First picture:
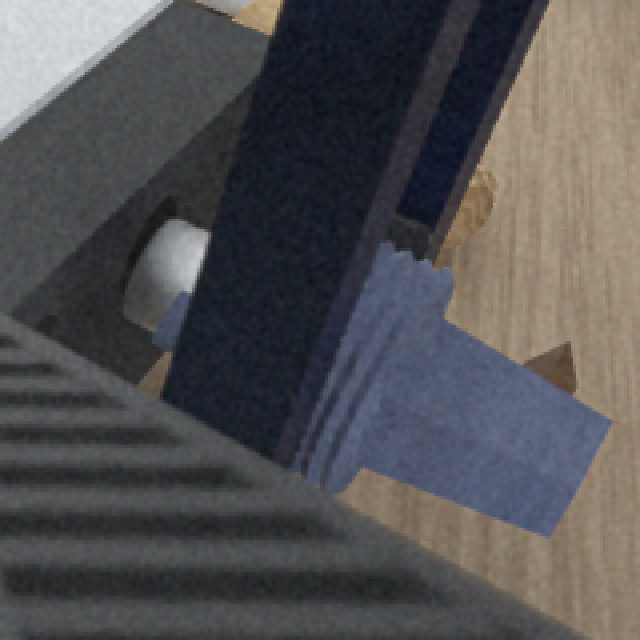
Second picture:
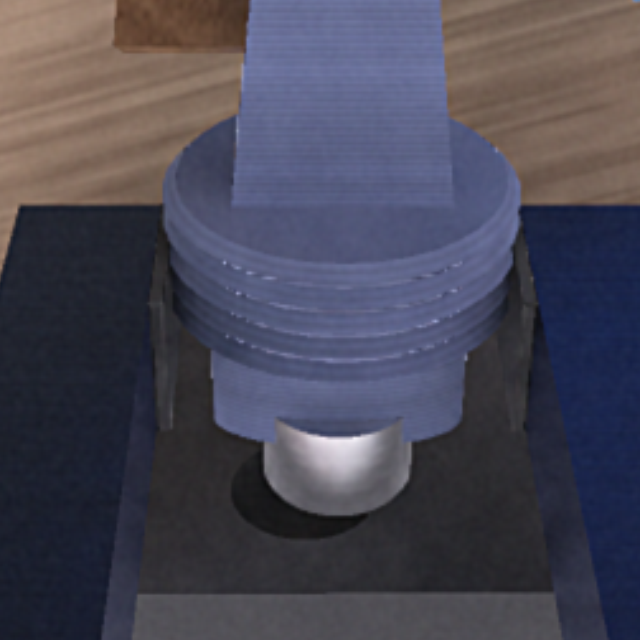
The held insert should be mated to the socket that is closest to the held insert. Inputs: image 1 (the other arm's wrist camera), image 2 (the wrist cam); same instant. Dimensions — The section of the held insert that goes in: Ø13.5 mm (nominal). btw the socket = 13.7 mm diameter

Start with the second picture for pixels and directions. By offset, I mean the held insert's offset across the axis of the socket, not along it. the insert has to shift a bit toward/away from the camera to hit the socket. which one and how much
toward, 0.7 mm

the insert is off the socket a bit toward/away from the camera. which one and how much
away, 0.7 mm

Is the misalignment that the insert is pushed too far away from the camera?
Yes

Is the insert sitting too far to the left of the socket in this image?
No

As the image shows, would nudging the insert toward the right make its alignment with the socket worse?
Yes

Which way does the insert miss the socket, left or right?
right
